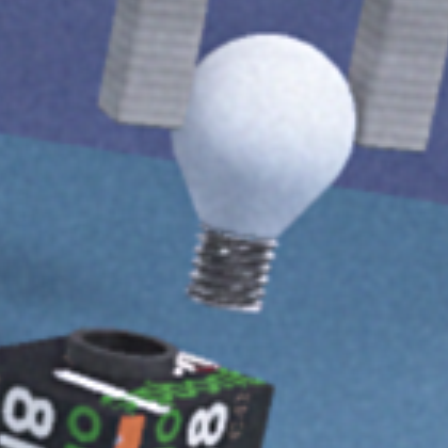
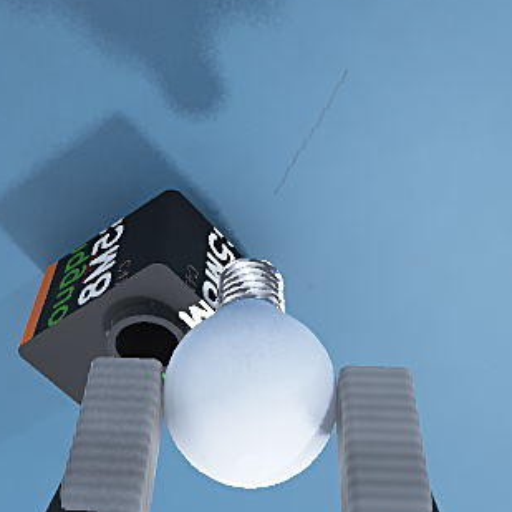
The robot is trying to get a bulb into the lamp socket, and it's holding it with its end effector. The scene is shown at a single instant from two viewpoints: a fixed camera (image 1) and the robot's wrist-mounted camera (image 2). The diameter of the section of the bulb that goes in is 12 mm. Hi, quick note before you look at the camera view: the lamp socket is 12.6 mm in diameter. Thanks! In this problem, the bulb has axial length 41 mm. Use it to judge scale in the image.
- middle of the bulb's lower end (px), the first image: (222, 303)
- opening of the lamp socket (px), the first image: (124, 343)
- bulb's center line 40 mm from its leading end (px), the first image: (281, 42)
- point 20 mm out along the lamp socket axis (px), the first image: (150, 211)
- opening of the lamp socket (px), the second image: (147, 346)
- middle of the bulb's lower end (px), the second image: (249, 281)
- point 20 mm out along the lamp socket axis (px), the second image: (132, 427)
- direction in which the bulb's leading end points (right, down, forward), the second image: [0.01, -0.51, 0.86]
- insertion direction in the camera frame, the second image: [0.04, -0.54, 0.84]
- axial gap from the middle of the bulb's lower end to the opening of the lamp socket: 2 mm
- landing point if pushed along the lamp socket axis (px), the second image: (250, 272)
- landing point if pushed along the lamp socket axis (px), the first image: (219, 319)

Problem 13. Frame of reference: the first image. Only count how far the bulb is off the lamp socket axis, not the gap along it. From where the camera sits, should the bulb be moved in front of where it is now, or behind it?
in front

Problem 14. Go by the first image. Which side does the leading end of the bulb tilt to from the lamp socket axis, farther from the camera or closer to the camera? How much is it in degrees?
closer, 3°

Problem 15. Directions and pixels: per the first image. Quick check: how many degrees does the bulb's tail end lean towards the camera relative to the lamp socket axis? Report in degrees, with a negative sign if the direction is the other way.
-3

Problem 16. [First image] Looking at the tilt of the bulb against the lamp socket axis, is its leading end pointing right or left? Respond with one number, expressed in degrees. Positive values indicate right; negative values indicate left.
-1

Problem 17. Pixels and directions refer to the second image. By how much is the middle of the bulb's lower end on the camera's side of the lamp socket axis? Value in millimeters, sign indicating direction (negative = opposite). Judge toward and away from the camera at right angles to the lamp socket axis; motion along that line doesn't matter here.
21

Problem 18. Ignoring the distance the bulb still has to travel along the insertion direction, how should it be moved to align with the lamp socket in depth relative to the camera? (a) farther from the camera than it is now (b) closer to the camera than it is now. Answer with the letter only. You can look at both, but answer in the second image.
a

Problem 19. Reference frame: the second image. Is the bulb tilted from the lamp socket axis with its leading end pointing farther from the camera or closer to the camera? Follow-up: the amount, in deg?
farther, 2°

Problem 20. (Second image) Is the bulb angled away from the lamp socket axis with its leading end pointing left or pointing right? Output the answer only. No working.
left

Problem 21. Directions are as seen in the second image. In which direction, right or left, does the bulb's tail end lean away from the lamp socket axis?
right
